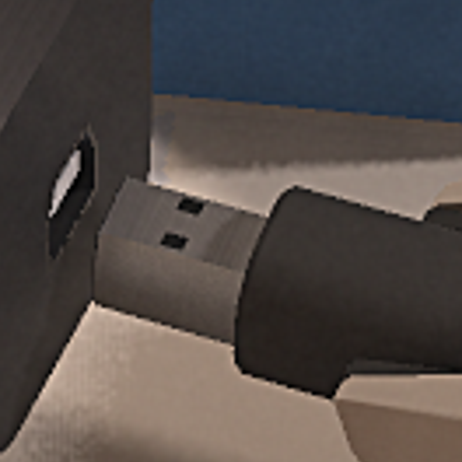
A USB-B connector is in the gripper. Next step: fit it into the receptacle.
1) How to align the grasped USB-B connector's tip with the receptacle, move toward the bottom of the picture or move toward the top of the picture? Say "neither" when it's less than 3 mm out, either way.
neither

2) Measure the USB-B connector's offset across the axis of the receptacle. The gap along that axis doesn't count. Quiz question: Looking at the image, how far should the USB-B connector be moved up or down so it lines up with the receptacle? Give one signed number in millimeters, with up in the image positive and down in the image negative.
+2.1 mm

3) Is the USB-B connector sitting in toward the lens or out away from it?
out

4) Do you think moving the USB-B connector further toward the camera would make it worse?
No
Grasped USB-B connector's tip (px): [110, 234]
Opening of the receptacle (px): [71, 192]
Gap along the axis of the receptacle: 0.21 cm
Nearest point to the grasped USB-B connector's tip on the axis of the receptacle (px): [97, 200]
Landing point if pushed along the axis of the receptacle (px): [84, 226]
